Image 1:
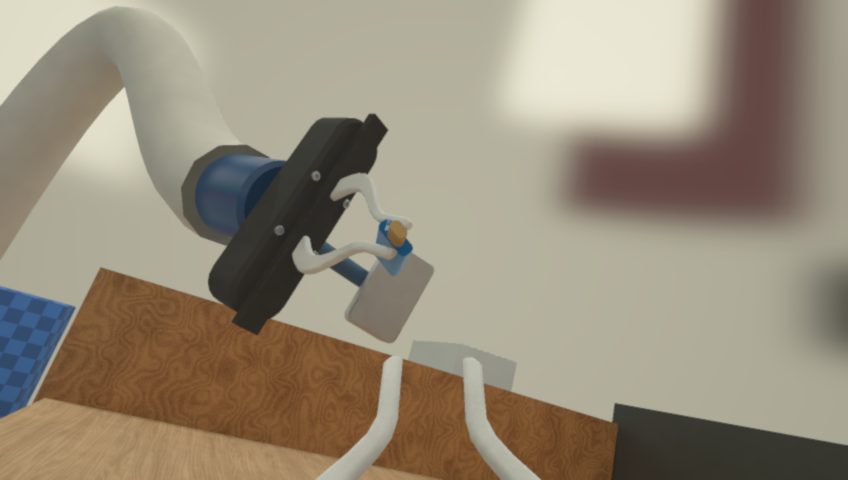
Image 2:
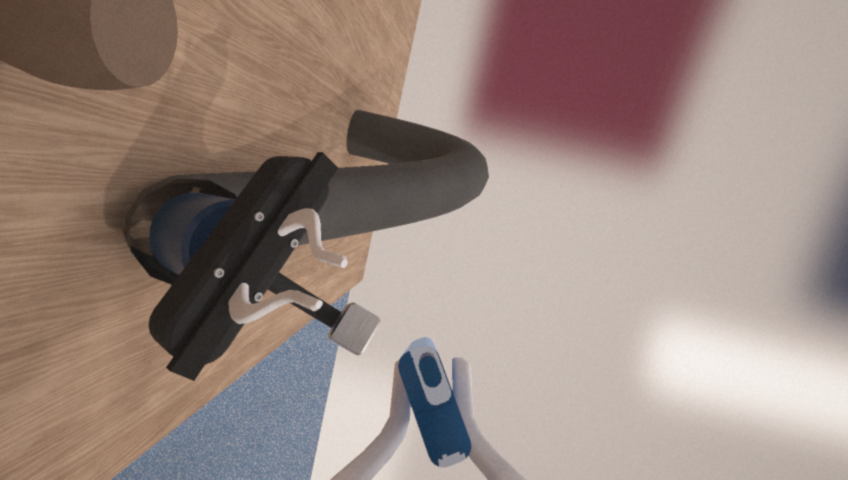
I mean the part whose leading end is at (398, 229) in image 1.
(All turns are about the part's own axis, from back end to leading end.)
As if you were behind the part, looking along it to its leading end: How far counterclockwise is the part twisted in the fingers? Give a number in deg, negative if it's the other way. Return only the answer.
21.6

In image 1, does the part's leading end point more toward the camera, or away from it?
toward

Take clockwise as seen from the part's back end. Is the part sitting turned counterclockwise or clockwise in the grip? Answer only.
counterclockwise
